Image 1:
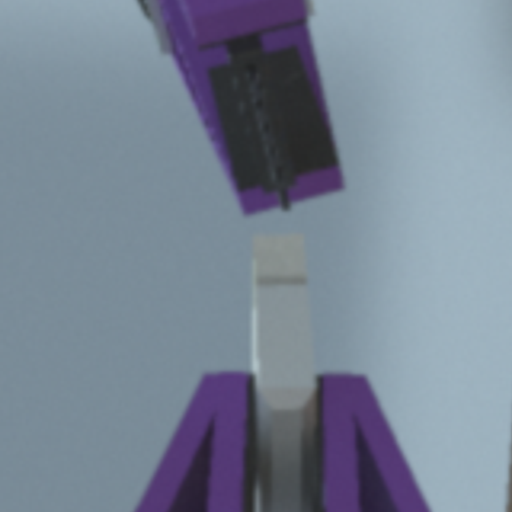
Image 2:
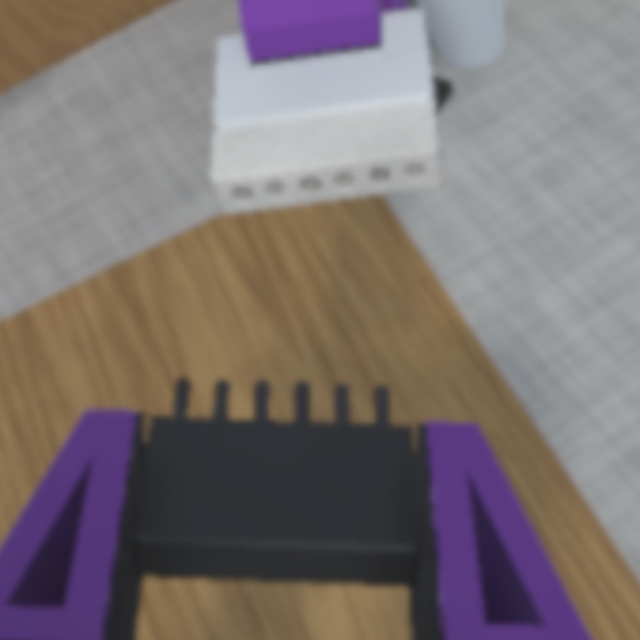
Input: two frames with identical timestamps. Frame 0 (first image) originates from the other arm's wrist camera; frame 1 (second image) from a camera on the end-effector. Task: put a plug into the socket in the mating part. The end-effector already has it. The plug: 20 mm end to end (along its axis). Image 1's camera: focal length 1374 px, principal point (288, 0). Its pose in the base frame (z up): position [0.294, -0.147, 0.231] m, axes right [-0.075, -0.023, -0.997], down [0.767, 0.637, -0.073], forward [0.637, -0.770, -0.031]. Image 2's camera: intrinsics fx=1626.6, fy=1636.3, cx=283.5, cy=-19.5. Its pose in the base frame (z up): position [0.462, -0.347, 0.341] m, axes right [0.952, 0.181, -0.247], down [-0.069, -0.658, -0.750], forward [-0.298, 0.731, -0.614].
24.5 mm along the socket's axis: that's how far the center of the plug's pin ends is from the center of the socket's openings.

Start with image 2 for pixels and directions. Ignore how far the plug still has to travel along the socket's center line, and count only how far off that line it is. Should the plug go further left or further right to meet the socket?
right
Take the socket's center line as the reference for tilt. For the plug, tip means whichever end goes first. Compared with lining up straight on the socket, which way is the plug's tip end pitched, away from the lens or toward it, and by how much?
Away from the lens, 8°
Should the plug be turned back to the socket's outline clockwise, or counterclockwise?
counterclockwise
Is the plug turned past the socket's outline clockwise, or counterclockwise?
clockwise
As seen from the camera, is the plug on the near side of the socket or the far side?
far
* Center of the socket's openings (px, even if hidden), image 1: (277, 315)
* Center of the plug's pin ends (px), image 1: (272, 152)
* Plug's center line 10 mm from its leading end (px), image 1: (259, 109)
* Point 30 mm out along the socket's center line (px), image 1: (269, 157)
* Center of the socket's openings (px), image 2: (327, 183)
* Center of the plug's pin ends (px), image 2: (282, 386)
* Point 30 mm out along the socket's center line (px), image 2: (335, 429)
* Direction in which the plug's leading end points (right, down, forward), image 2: [0.02, -0.48, 0.88]
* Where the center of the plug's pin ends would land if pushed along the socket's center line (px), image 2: (282, 191)
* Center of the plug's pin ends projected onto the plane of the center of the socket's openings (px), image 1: (280, 282)
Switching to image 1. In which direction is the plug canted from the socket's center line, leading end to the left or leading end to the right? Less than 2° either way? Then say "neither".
Right
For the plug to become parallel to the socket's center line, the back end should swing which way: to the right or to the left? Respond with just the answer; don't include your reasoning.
Right
